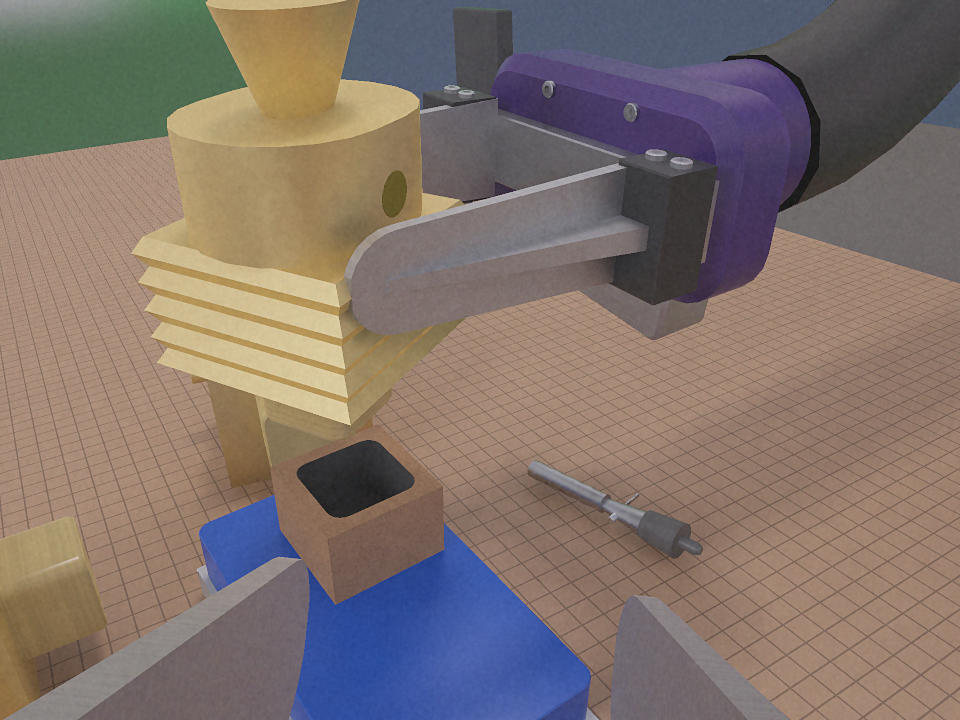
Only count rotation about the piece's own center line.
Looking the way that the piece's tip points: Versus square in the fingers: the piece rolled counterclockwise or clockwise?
Counterclockwise
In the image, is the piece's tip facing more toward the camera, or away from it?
Away
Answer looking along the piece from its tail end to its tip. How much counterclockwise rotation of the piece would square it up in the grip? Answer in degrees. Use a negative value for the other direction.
-27
